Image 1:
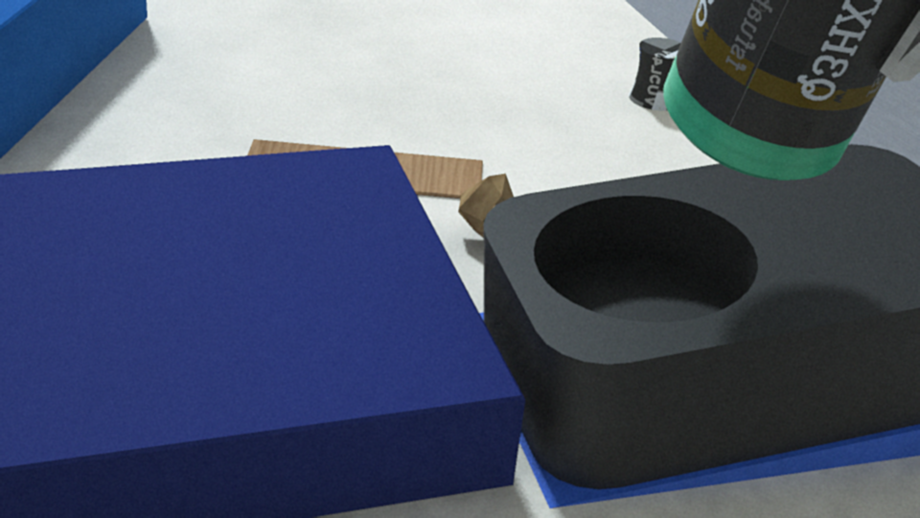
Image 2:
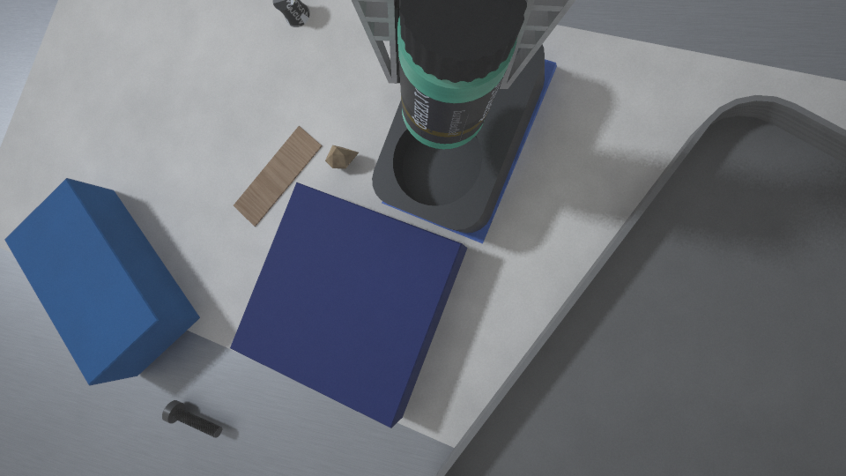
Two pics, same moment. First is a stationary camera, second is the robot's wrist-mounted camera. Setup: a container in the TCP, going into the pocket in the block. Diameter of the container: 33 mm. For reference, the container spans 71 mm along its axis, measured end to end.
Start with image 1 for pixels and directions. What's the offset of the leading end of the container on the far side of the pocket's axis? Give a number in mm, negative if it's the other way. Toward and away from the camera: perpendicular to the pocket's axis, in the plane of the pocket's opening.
5
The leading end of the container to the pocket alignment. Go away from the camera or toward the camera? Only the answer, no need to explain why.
toward
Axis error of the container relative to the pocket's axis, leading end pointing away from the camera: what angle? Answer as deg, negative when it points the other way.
7
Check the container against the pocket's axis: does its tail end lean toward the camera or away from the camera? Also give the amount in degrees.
7° toward
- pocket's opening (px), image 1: (644, 254)
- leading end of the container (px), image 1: (749, 124)
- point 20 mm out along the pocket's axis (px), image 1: (652, 161)
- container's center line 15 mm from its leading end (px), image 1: (782, 55)
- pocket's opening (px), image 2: (436, 160)
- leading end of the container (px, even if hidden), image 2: (443, 110)
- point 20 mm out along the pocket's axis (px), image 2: (425, 150)
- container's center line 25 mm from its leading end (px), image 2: (448, 82)
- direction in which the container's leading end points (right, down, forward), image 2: [-0.02, 0.11, 0.99]
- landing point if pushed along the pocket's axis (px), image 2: (455, 127)
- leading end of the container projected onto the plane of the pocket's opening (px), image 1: (733, 248)
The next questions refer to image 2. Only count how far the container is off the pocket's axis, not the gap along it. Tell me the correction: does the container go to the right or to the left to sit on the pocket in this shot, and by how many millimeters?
To the left, 9 millimeters
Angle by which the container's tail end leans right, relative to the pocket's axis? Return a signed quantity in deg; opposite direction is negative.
16
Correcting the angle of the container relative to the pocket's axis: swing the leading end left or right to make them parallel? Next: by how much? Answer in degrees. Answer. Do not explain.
16° right
